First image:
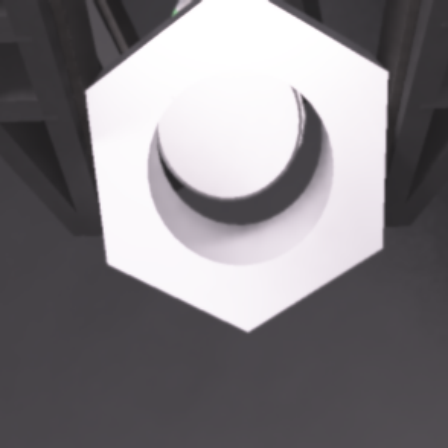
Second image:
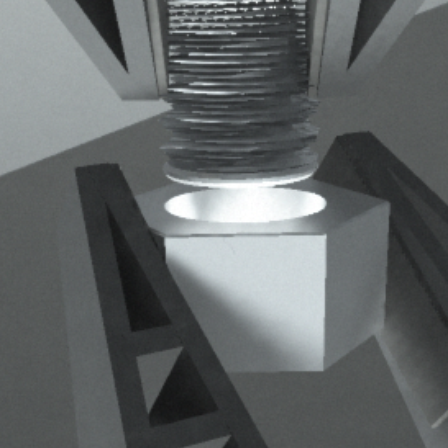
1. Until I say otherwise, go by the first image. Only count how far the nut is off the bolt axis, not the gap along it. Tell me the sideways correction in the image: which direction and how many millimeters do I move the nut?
Left, 1.5 mm
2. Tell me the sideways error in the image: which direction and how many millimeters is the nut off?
Right, 1.5 mm
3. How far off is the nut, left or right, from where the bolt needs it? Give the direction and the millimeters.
1.5 mm right
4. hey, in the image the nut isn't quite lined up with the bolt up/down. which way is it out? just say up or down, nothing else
down
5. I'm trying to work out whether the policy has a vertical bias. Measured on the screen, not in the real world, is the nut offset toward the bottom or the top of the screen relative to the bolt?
Bottom
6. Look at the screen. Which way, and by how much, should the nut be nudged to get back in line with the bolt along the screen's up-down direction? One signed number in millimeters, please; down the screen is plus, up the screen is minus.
-1.2 mm
